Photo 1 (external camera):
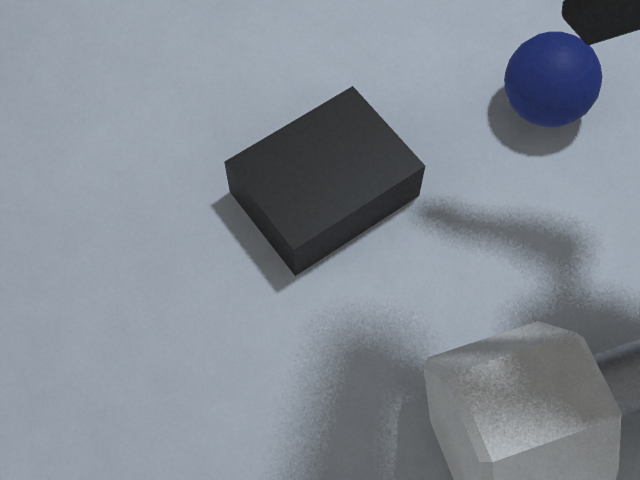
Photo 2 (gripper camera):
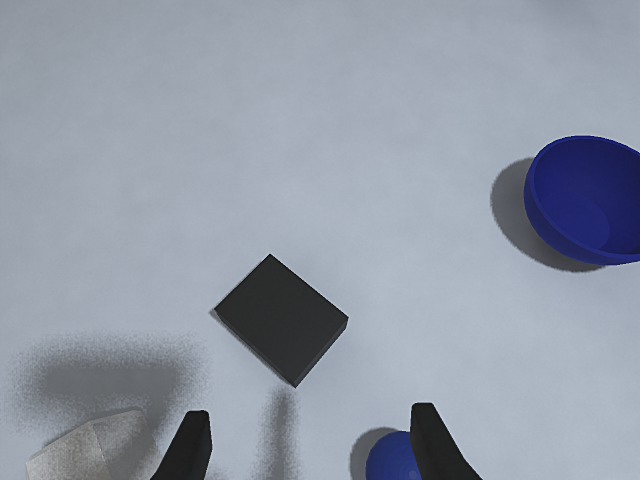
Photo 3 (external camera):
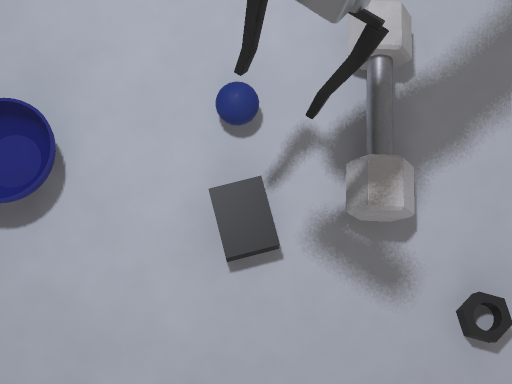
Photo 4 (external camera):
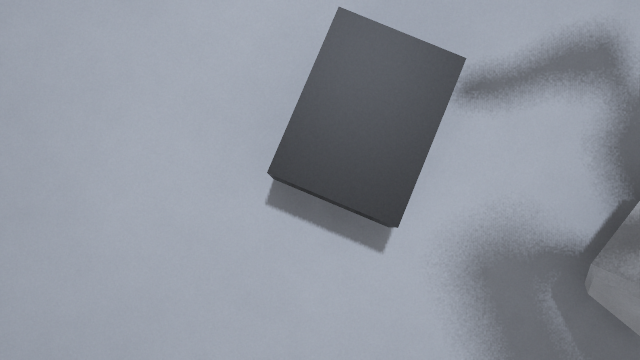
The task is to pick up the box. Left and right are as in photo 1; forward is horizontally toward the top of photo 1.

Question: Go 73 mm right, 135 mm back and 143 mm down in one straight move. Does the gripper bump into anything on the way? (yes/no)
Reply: yes
